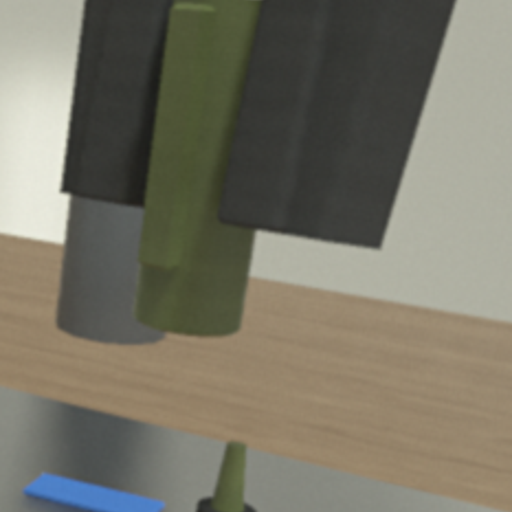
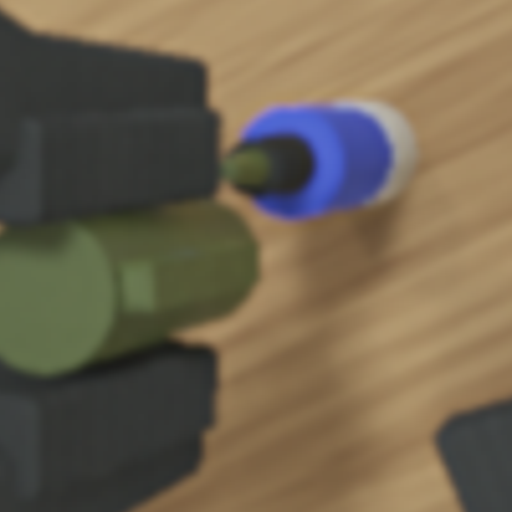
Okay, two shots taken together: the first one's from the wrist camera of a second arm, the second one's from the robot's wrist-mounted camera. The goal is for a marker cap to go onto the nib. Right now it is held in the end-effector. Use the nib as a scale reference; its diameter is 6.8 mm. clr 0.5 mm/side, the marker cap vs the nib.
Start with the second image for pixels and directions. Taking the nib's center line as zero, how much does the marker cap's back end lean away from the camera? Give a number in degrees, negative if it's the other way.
-1
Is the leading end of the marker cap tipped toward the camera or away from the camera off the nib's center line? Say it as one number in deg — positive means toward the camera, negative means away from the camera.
-1
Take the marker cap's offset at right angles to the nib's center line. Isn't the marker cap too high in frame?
No
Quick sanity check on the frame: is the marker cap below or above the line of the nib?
Below
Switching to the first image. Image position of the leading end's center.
(185, 323)
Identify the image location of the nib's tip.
(236, 444)
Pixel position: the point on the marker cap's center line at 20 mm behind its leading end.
(214, 131)
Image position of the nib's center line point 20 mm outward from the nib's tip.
(265, 255)
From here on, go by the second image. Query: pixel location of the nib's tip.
(228, 171)
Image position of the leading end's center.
(200, 260)
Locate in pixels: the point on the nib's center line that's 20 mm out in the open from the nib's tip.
(146, 181)
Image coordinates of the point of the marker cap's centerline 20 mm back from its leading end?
(112, 278)
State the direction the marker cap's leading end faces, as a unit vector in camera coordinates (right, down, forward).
[0.35, -0.02, 0.94]
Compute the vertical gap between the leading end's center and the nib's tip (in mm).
11
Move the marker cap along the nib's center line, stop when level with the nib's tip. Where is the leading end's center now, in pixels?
(244, 249)
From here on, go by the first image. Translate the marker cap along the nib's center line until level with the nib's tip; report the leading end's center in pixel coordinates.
(171, 426)
